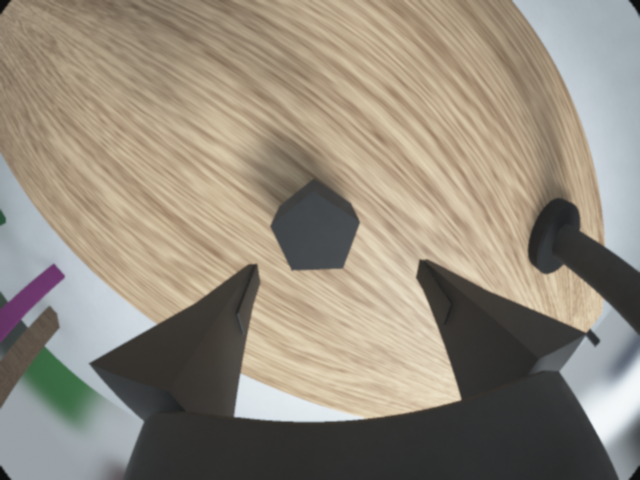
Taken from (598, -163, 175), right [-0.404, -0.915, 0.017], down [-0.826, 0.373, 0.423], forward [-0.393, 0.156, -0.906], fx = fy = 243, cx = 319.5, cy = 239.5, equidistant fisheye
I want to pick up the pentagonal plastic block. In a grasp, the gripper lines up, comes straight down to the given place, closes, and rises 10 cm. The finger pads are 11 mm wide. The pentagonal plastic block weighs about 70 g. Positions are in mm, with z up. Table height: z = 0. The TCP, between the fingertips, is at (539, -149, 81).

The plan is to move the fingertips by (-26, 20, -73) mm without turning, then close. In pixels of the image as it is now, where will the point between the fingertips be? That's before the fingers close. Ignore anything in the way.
(320, 255)

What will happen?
It's held firmly, and lifts cleanly.

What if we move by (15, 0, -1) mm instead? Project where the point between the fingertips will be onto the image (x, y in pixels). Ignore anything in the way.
(328, 244)

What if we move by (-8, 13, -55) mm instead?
(319, 243)

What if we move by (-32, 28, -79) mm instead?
(314, 261)

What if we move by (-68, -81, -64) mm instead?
(452, 255)
